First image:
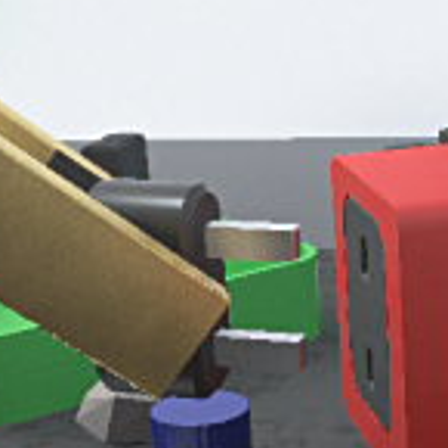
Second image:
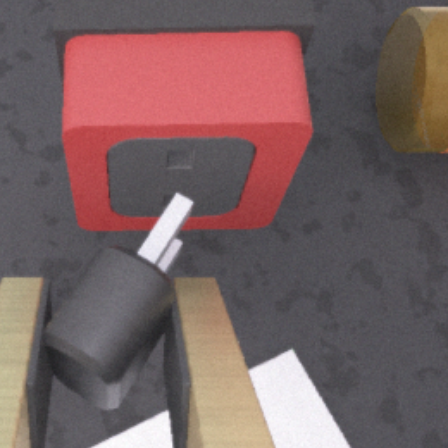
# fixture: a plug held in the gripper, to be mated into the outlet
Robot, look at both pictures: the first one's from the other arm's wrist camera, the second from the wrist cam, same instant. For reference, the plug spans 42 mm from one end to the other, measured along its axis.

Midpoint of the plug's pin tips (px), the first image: [300, 299]
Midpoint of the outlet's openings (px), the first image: [366, 312]
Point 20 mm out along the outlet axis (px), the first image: [265, 325]
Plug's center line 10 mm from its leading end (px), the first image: [252, 296]
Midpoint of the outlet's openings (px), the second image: [177, 182]
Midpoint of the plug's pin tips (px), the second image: [179, 223]
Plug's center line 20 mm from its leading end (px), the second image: [134, 293]
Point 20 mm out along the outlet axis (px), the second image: [180, 259]
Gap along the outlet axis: 12.7 mm
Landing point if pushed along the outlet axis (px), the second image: [177, 174]
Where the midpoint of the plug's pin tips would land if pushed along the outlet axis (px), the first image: [365, 292]
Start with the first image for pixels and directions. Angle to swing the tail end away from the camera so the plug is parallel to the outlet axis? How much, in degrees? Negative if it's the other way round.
-31
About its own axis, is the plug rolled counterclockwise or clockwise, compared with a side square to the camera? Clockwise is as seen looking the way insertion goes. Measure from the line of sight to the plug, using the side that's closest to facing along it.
Clockwise
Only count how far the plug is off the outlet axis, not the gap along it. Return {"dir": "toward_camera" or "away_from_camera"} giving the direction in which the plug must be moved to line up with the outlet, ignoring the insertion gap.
{"dir": "away_from_camera"}
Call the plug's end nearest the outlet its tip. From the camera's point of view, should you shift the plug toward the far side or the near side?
The far side
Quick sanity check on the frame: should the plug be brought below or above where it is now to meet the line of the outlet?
Below
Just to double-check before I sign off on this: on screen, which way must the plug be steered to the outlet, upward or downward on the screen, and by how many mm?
Downward, 4.0 mm
